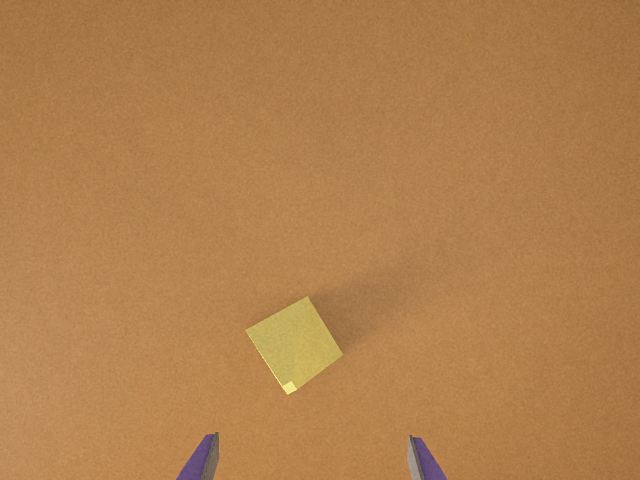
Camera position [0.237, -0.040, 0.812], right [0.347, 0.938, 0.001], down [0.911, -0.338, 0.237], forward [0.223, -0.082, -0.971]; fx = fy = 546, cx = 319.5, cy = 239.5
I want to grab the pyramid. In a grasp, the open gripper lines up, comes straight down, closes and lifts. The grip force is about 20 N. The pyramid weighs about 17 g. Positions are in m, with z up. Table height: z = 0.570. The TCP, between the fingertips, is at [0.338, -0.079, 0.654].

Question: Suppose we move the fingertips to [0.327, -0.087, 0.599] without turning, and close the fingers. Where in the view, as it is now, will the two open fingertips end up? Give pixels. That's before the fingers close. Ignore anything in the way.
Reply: [215, 349] and [362, 352]

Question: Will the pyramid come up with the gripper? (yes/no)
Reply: no

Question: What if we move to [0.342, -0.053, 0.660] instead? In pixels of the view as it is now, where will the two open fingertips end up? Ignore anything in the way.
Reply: [297, 440] and [494, 443]
